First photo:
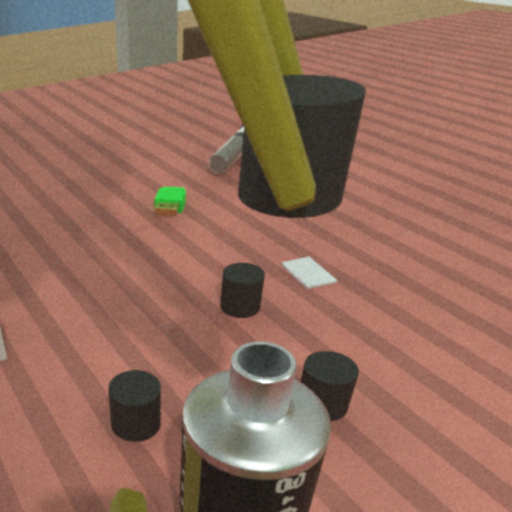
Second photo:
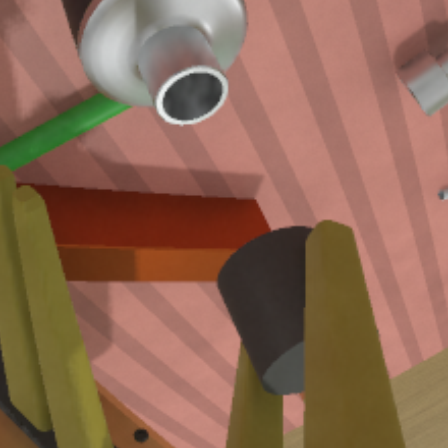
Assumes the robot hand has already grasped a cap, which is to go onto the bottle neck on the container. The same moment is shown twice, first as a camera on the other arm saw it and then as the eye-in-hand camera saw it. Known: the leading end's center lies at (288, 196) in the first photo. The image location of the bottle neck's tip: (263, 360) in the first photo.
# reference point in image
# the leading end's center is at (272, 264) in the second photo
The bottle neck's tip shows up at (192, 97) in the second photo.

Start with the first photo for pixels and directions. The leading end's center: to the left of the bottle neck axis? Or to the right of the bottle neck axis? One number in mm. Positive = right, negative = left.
0.0
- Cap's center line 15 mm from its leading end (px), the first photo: (301, 114)
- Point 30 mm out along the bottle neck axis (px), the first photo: (281, 248)
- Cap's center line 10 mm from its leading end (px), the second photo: (296, 312)
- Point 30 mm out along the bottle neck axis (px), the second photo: (248, 210)
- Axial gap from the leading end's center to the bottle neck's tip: 41.4 mm
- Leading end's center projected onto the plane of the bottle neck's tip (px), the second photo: (191, 99)
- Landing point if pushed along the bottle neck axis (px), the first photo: (263, 361)
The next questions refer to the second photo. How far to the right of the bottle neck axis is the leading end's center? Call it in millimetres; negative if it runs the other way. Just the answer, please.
-0.4
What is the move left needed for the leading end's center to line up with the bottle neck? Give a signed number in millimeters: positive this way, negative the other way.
-0.4
